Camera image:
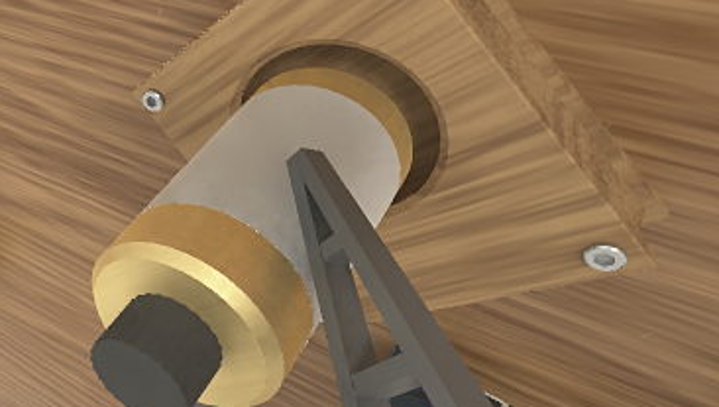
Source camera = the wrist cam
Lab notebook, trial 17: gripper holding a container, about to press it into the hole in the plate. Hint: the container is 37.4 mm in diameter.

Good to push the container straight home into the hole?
Yes. It's lined up and straight, so guide it straight in.
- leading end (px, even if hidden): (324, 138)
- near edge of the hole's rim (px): (384, 63)
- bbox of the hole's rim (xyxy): [236, 47, 438, 216]
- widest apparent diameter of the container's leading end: 154 px
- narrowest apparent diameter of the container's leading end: 122 px
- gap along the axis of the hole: 1.1 mm
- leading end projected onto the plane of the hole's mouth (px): (326, 136)
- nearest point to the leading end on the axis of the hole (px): (325, 139)
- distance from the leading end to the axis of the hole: 0.4 mm
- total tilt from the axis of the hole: 0.0°
